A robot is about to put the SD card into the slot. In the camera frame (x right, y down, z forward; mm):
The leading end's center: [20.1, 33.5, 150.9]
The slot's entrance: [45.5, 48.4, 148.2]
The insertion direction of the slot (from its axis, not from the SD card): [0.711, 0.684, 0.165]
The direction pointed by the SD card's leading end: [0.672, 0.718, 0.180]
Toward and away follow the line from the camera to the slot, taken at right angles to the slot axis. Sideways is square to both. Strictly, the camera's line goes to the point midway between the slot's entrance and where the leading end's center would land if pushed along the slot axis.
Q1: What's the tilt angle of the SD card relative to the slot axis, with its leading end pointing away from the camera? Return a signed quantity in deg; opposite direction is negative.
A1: 1

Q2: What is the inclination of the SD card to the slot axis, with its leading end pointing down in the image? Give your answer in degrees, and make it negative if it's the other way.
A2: 3

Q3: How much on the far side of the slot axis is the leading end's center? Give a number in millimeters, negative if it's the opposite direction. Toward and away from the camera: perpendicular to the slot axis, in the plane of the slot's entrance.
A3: 7.7

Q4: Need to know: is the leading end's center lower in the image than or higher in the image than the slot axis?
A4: lower
